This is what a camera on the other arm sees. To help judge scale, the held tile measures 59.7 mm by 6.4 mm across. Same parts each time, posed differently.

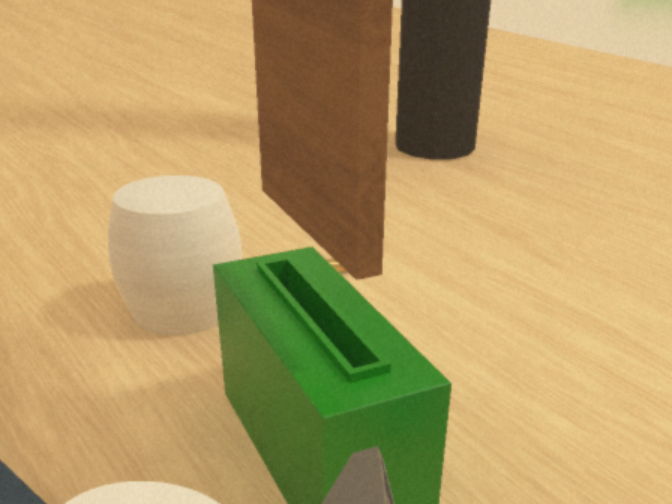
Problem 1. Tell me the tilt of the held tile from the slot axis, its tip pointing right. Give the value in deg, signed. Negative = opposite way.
0

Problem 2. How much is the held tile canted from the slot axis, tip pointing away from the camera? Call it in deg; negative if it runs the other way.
0
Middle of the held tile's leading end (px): [315, 228]
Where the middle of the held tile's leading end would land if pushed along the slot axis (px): [316, 307]
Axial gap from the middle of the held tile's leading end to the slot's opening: 0.0223 m

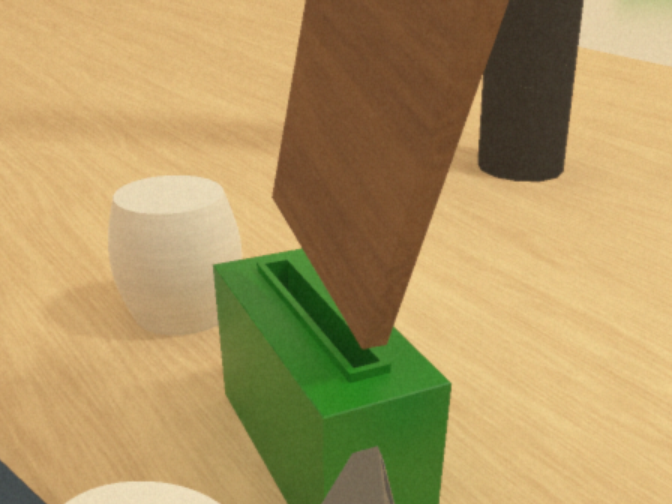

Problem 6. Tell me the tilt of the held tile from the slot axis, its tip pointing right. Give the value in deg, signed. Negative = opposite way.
-11

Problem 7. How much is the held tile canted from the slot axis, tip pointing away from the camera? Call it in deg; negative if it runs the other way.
12
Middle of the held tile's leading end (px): [324, 265]
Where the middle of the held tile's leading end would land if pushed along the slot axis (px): [324, 310]
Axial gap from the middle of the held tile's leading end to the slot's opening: 0.0130 m

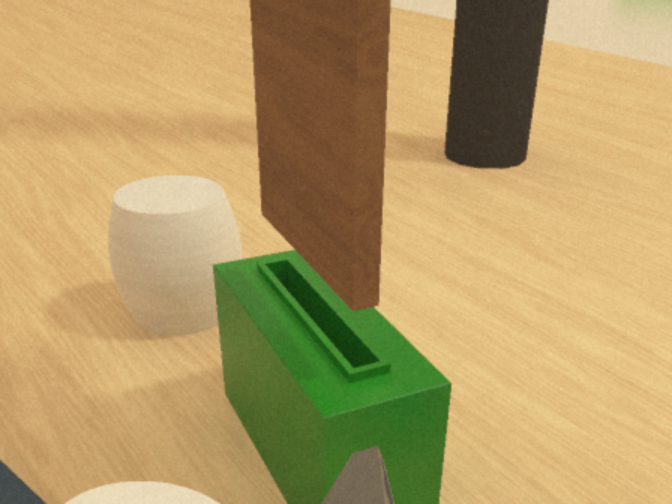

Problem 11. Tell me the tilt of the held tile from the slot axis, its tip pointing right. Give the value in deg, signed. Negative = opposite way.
0

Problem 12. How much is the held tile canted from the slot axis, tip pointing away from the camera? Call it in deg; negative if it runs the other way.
0
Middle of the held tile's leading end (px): [313, 255]
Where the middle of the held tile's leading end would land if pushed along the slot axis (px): [314, 311]
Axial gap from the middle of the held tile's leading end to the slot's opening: 0.0162 m

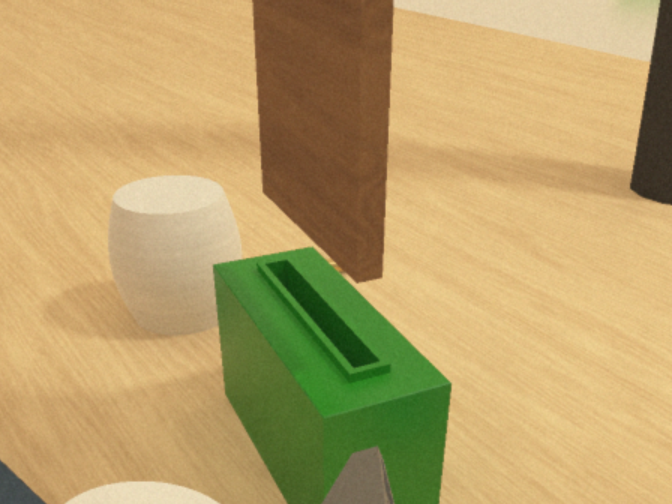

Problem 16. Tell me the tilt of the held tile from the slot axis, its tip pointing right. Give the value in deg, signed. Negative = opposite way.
0

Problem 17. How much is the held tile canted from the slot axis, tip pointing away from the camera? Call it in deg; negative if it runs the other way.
0
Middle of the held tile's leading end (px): [315, 230]
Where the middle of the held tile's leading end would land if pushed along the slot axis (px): [316, 307]
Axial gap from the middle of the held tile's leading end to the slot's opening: 0.0216 m

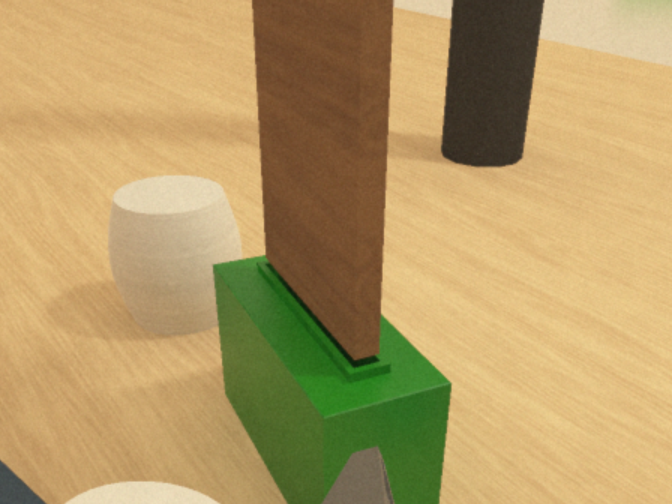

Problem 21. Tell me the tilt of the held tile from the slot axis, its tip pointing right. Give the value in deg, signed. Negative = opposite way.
0

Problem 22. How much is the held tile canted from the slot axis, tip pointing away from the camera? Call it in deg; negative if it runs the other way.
0
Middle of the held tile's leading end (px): [316, 301]
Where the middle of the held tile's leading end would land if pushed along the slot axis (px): [316, 307]
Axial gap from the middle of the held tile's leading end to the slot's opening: 0.0018 m

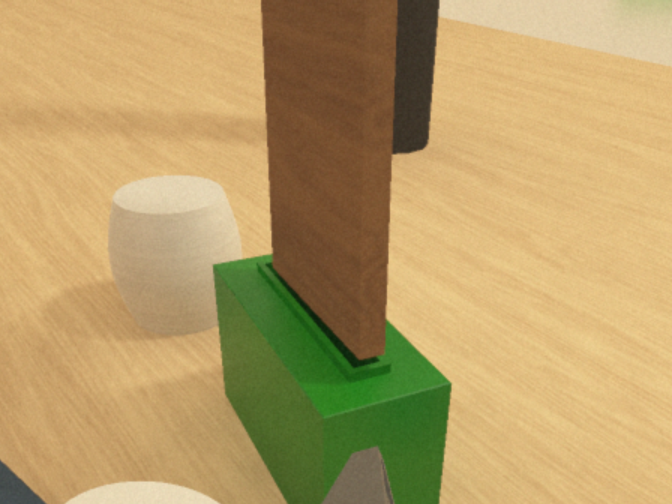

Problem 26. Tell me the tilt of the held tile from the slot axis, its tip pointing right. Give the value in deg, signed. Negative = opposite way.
0

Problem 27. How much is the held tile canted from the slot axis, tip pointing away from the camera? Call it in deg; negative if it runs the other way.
-4
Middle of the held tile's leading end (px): [322, 306]
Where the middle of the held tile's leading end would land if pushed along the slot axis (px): [322, 313]
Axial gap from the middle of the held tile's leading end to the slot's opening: 0.0022 m

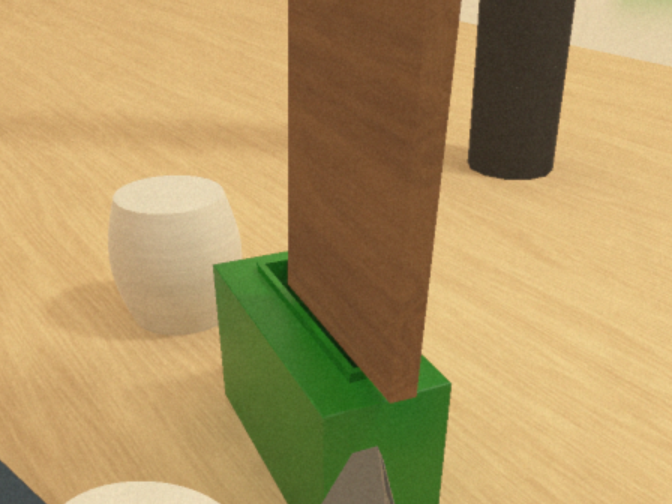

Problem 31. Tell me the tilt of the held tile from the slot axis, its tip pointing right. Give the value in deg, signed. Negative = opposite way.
-2

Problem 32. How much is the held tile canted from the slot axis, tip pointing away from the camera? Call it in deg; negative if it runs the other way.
-1
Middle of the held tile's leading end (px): [344, 334]
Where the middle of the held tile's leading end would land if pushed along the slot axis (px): [344, 342]
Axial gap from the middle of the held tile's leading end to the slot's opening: 0.0025 m
